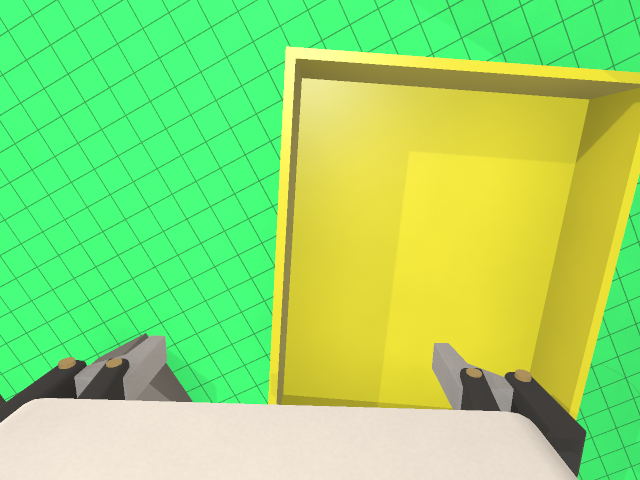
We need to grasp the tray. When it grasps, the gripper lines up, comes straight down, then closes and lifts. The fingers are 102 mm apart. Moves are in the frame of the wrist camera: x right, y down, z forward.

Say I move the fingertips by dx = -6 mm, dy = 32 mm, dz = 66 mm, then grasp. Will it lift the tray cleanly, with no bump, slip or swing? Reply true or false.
true

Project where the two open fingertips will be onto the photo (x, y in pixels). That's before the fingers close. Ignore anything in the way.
(205, 369) and (386, 374)

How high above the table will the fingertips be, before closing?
7 mm
